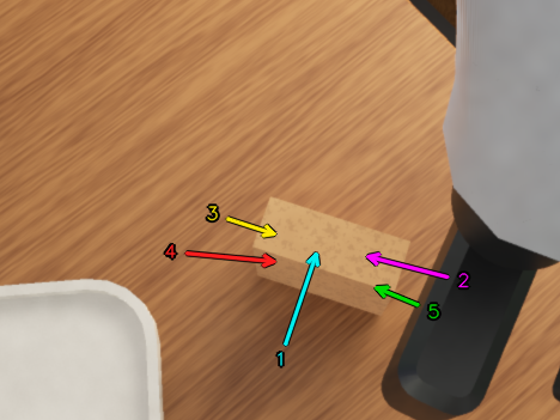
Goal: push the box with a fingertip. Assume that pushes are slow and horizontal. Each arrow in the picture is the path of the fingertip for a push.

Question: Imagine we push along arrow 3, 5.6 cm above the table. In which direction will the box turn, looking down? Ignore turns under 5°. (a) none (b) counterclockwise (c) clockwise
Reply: a
